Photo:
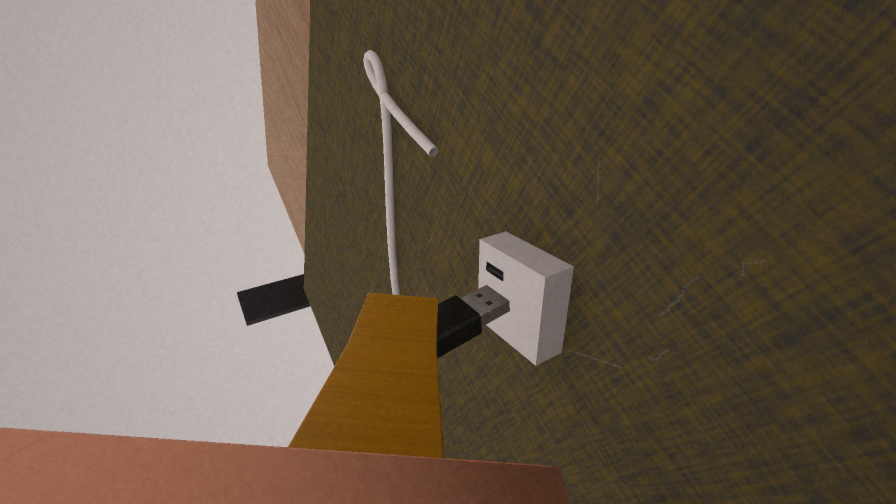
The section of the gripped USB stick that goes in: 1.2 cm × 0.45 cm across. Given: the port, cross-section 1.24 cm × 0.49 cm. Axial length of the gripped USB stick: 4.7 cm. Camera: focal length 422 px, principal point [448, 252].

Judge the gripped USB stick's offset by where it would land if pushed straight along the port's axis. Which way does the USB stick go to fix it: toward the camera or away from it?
Away from the camera, 40 mm.
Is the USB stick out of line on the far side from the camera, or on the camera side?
On the camera side, 40 mm.
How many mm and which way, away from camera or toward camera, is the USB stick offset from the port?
40 mm toward the camera.
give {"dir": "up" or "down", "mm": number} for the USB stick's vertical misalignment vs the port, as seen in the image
{"dir": "down", "mm": 10}
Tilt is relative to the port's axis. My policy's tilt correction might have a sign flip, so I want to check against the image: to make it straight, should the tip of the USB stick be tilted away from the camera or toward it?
The tip should be tilted away from the camera.
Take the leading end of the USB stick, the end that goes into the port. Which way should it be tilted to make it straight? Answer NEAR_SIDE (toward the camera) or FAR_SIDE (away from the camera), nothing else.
FAR_SIDE
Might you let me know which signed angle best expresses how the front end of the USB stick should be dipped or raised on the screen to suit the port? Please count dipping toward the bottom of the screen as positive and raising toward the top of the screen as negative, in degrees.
+6.7°
